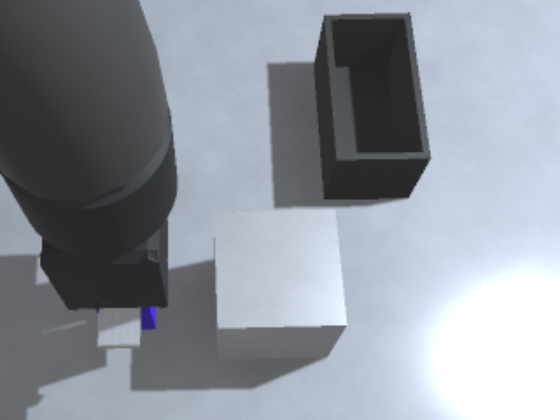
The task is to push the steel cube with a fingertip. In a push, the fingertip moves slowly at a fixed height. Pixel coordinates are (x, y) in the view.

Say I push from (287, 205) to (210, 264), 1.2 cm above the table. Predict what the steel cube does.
It slides, and turns counterclockwise by about 20° (seen from above).
